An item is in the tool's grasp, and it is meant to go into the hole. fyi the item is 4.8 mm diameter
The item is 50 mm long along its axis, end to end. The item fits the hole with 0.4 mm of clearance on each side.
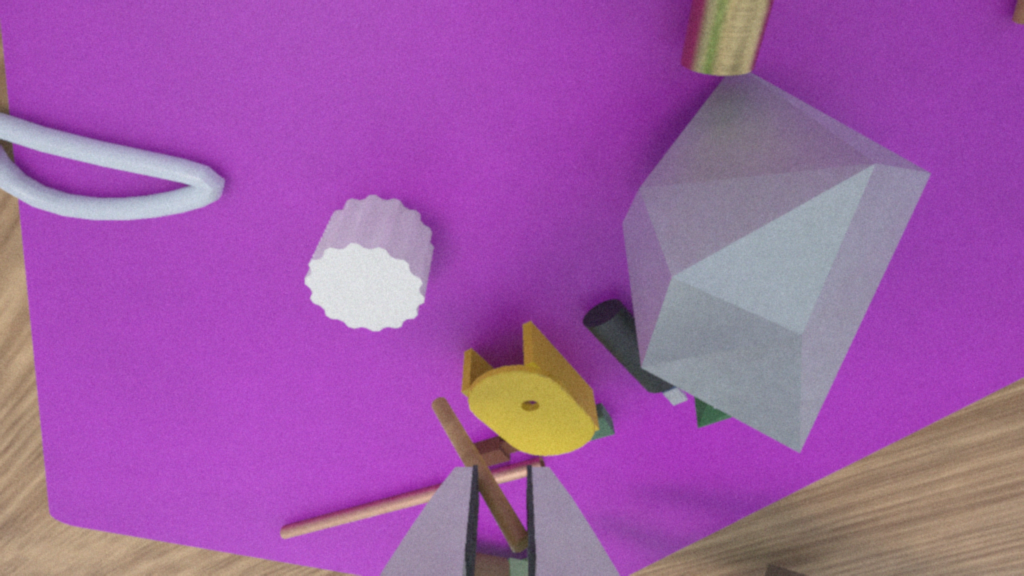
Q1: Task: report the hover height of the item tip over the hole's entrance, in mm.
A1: 1.1

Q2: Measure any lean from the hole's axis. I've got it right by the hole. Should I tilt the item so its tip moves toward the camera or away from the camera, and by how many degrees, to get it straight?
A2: Tip toward the camera, 12°

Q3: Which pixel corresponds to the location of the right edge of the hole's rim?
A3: (539, 406)

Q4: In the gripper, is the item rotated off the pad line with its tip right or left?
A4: Left

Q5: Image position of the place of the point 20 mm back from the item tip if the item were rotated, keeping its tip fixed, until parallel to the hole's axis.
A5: (431, 465)

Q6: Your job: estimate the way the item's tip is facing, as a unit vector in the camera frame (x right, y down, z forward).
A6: [-0.48, -0.46, 0.75]

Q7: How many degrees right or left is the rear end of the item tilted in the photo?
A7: 27° right.

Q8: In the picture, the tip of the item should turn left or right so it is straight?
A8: right

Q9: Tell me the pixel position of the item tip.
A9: (438, 402)

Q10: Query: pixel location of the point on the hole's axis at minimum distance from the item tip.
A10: (530, 409)

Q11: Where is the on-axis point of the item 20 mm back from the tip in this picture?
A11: (466, 450)

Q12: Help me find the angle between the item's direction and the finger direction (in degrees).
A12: 29

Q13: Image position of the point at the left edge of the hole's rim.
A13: (520, 405)

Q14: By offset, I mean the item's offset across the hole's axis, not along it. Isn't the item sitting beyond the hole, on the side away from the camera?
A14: No

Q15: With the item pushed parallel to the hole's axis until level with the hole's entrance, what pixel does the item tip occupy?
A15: (438, 399)
